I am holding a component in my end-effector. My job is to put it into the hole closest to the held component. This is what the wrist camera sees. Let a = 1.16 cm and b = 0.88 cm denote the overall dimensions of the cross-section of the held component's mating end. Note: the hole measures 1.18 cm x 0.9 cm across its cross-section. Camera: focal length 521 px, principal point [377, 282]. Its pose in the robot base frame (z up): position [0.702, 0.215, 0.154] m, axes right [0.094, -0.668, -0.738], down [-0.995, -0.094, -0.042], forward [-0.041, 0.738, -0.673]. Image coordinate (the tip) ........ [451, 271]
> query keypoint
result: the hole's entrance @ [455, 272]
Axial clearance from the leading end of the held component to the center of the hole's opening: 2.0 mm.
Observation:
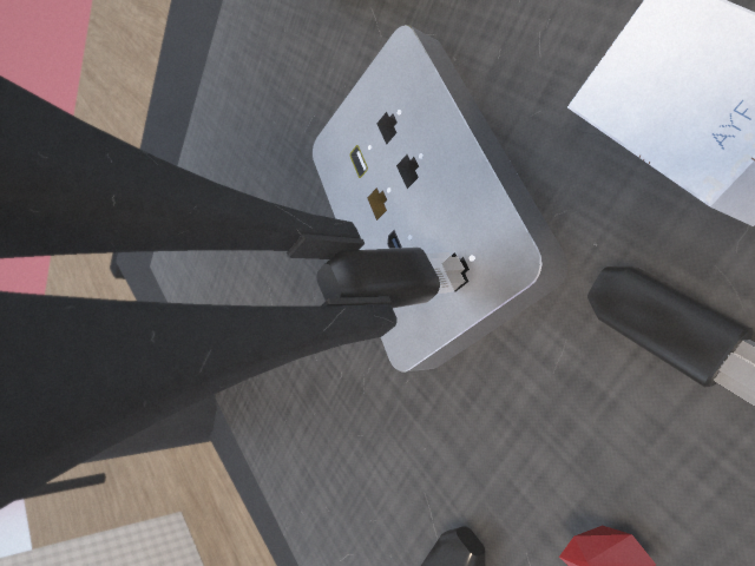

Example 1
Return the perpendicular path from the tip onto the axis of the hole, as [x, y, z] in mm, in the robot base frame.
[0.0, 0.0, 0.0]
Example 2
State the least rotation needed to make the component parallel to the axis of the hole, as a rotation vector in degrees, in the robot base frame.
[-1, 7, 0]
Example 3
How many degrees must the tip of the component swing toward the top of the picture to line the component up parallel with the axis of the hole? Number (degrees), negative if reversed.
-7
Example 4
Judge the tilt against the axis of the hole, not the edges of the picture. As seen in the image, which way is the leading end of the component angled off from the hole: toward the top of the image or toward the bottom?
top
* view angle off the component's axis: 39°
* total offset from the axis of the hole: 0.0 mm
